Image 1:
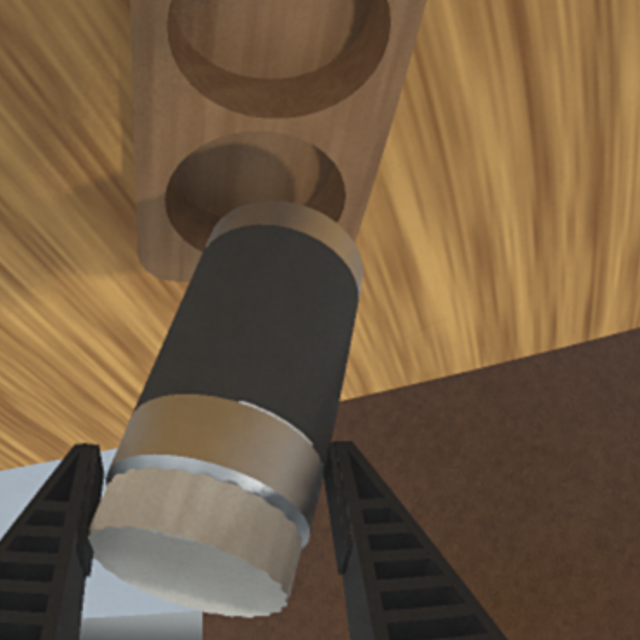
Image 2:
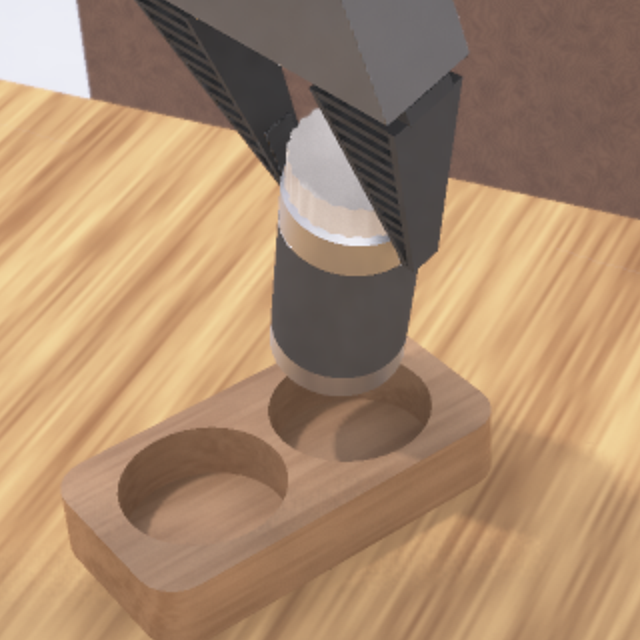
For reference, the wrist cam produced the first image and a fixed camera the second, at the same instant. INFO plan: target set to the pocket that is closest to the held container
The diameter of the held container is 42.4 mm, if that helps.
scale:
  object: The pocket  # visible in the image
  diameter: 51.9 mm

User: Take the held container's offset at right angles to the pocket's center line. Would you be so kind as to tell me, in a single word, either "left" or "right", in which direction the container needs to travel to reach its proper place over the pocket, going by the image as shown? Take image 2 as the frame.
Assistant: right
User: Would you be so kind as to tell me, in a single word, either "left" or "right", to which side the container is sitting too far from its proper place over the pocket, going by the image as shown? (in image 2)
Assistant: left
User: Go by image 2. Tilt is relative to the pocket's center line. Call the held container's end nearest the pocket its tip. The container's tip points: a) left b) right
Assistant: a
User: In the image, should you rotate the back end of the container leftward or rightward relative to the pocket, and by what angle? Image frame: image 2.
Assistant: Leftward, 6°
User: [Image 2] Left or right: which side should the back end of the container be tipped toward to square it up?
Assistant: Left
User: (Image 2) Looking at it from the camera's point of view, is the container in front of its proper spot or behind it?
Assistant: behind
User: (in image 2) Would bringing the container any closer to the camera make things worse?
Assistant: No
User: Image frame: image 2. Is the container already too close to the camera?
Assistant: No
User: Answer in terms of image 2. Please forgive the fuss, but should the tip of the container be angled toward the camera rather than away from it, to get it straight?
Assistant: Yes
